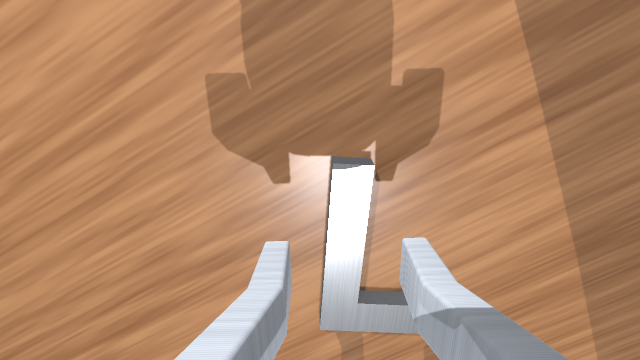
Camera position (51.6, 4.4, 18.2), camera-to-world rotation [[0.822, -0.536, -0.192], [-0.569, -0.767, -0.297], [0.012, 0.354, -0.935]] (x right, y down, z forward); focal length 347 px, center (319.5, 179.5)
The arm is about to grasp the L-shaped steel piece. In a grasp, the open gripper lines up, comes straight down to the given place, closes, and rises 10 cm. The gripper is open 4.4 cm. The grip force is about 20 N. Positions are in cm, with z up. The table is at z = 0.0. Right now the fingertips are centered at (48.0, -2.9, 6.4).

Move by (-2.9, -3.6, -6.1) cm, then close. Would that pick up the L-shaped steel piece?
Yes

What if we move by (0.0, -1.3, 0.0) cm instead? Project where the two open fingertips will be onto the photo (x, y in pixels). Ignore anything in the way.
(309, 285) and (416, 283)

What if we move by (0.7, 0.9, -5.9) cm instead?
(297, 183) and (377, 181)
